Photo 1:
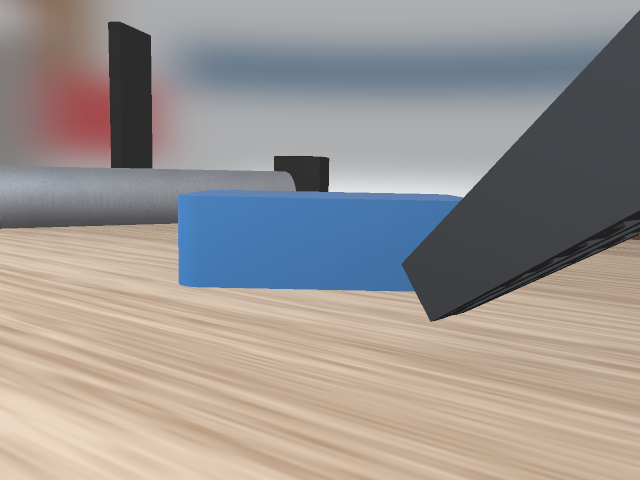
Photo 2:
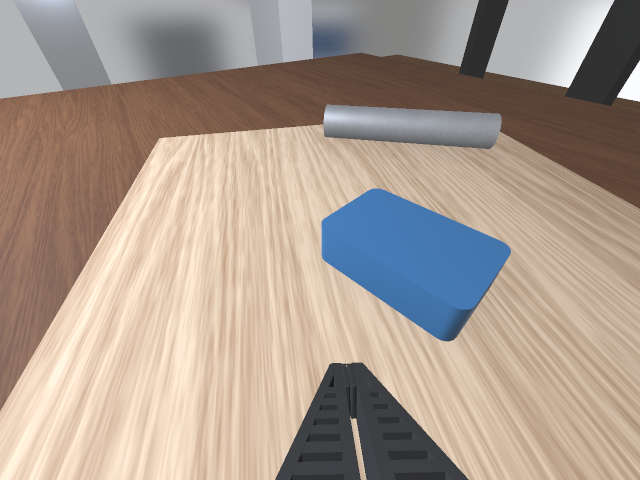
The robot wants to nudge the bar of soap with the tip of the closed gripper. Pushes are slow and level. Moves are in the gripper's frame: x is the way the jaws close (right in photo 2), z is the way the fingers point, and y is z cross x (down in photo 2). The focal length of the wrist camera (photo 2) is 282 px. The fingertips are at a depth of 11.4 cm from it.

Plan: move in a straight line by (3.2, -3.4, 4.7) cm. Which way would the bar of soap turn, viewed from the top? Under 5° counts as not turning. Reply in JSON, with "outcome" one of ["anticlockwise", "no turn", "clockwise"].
{"outcome": "no turn"}

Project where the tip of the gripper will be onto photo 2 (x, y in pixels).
(394, 269)

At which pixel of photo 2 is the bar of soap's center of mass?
(405, 251)

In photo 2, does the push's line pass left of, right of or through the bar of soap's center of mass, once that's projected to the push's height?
Through it
